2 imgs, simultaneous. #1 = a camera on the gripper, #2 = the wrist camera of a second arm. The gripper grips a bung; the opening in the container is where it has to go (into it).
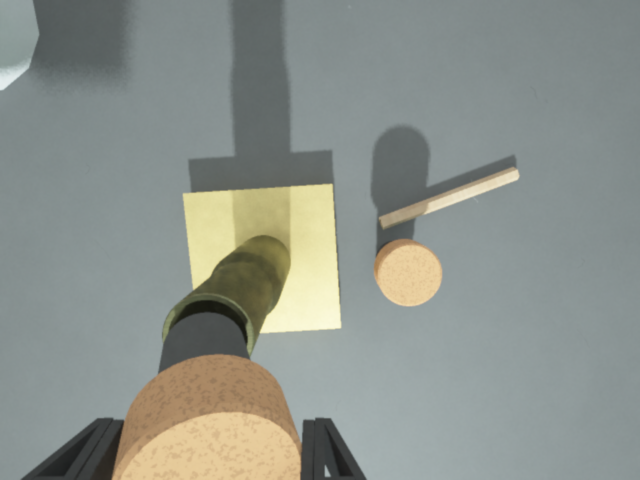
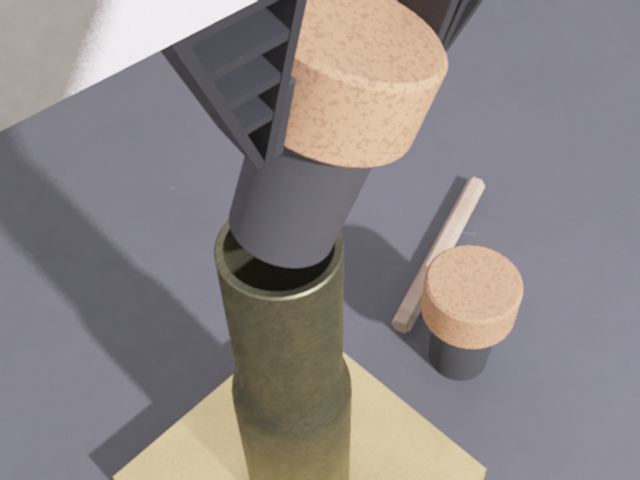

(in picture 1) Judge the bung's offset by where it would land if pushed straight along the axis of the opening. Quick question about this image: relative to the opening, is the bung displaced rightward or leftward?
It's displaced rightward.
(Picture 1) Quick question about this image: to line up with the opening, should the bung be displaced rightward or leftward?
It should be displaced leftward.
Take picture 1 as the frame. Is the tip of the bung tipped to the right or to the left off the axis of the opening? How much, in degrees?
18° left
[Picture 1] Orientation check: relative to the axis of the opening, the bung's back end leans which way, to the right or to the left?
right
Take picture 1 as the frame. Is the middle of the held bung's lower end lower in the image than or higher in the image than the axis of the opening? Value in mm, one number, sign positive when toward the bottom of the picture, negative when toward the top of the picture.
1
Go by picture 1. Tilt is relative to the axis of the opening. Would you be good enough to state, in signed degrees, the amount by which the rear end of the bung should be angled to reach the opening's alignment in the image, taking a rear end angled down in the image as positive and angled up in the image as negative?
-8°
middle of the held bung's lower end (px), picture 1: [204, 348]
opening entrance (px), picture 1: [207, 338]
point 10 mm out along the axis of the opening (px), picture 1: [197, 353]
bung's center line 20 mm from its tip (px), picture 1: [207, 393]
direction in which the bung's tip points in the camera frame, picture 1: [-0.30, -0.26, 0.92]
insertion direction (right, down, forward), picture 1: [0.00, -0.14, 0.99]
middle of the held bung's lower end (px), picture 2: [281, 227]
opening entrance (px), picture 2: [278, 245]
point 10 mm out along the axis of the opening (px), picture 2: [275, 213]
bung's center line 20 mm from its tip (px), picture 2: [310, 150]
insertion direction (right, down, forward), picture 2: [0.01, 0.64, 0.77]
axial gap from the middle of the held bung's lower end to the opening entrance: 6 mm
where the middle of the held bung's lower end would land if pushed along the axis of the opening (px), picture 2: [283, 245]
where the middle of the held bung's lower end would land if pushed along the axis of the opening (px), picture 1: [210, 340]
